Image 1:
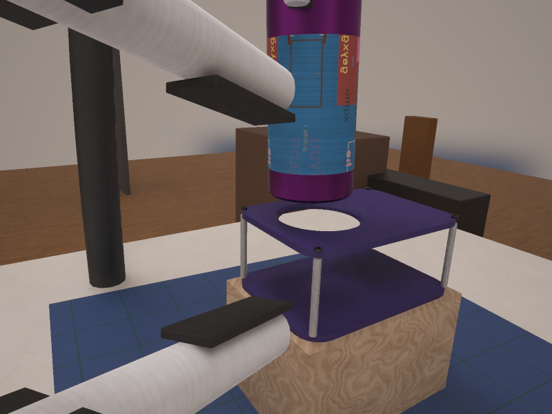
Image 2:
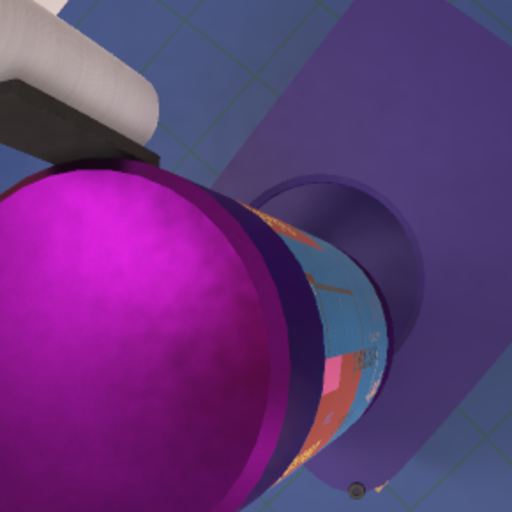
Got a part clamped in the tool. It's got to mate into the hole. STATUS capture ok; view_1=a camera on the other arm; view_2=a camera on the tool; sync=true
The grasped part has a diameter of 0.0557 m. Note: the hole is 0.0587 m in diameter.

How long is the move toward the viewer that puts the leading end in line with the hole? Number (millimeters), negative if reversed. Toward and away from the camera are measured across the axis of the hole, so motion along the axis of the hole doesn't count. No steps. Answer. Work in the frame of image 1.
-16.4
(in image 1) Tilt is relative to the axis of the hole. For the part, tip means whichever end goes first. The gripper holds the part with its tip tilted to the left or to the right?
The tip is tilted to the right.
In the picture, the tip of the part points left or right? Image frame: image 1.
right
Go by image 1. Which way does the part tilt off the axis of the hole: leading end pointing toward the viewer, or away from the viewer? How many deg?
1° toward
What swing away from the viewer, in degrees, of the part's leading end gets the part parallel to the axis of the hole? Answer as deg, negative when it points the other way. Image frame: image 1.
+1
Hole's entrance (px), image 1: (319, 215)
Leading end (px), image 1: (310, 192)
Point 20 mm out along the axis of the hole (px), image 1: (320, 188)
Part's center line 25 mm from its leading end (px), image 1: (310, 155)
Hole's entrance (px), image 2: (319, 279)
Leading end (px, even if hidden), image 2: (293, 340)
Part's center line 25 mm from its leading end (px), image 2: (269, 343)
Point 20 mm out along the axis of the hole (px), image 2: (307, 276)
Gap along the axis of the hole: 20.9 mm
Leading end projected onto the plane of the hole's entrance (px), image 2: (307, 338)
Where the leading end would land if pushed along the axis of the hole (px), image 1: (308, 222)
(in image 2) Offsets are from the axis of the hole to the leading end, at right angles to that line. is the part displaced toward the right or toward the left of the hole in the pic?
toward the left
